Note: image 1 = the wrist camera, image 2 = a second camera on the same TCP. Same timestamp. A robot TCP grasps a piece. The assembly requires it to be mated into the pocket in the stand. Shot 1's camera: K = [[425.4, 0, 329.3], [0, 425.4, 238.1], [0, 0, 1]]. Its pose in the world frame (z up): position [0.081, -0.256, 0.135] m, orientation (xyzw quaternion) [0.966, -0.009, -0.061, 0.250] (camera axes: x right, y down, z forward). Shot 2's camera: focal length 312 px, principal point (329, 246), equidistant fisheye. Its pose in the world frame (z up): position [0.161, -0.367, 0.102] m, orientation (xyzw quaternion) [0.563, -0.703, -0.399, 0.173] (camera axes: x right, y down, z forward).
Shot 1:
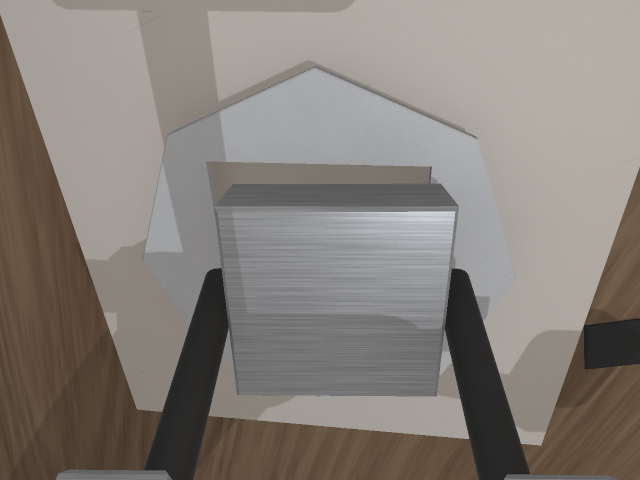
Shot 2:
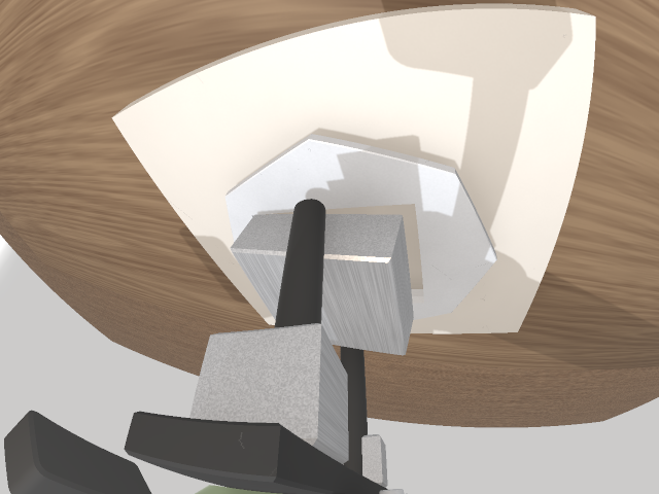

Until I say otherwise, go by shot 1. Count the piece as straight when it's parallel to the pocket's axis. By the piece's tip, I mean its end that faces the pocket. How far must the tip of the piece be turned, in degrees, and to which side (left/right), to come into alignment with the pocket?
4 degrees, right

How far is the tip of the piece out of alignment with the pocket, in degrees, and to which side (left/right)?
4 degrees, left

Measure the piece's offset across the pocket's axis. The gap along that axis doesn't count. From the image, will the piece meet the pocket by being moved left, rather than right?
Yes

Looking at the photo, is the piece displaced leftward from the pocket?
No

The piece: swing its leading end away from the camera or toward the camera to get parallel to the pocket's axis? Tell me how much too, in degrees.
7° toward

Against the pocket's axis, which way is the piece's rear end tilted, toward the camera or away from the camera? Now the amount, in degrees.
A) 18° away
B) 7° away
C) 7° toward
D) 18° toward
C
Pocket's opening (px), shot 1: (318, 260)
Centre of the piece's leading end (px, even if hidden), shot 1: (336, 274)
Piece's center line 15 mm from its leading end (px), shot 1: (336, 301)
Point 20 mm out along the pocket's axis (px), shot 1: (308, 299)
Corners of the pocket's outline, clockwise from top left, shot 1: (206, 161), (432, 166), (413, 343), (233, 331)
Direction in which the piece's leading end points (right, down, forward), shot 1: [0.02, -0.40, 0.92]
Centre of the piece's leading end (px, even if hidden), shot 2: (340, 268)
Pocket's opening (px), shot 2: (346, 263)
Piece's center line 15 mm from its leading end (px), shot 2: (328, 297)
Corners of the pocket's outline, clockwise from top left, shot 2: (251, 215), (414, 203), (424, 302), (304, 300)
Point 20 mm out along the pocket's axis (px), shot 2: (337, 304)
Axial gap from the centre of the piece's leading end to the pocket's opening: 6.9 mm
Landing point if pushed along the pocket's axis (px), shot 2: (343, 254)
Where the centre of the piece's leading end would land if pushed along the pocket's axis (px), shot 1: (338, 262)
